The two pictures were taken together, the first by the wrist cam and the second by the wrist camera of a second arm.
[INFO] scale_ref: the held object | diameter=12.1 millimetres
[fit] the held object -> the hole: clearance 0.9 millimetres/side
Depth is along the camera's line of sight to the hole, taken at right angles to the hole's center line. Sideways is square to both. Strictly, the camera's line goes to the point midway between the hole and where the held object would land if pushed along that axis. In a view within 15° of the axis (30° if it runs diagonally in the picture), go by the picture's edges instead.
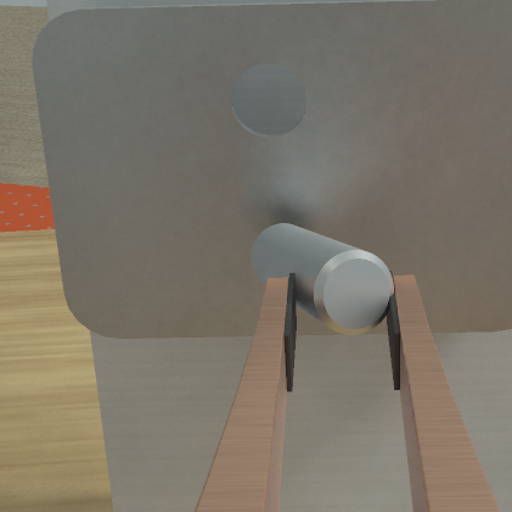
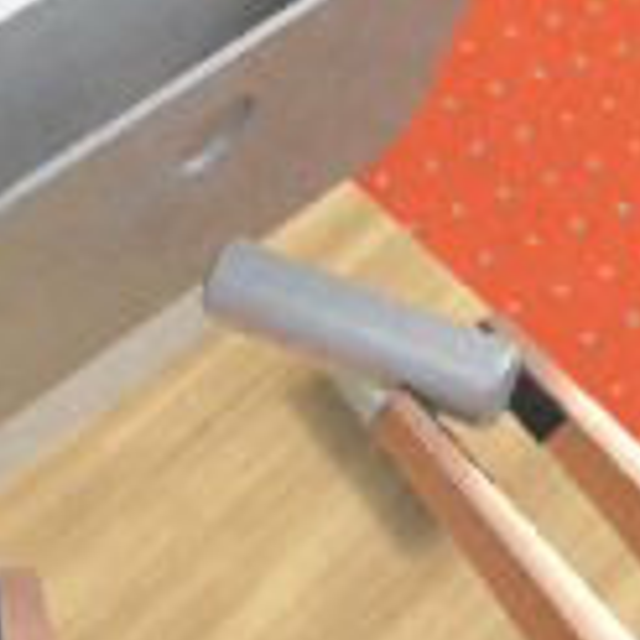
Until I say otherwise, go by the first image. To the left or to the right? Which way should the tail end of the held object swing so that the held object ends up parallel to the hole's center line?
left

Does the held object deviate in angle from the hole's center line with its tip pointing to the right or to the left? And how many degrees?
left, 14°

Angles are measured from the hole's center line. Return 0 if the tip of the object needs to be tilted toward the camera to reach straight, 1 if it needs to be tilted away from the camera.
0

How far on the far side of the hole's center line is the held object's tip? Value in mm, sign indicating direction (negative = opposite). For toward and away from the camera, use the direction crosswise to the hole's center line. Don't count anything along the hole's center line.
+26.9
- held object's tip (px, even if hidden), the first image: [281, 255]
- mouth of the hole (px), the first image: [268, 101]
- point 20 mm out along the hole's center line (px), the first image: [260, 135]
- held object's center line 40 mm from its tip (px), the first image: [351, 291]
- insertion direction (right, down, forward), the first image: [0.01, -0.34, 0.94]
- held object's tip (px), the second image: [218, 277]
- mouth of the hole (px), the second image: [213, 135]
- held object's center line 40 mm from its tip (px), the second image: [490, 384]
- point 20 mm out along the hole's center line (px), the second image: [323, 250]
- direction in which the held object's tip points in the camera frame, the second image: [-0.80, -0.35, 0.49]
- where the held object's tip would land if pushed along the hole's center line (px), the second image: [184, 240]
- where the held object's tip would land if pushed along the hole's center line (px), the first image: [283, 238]
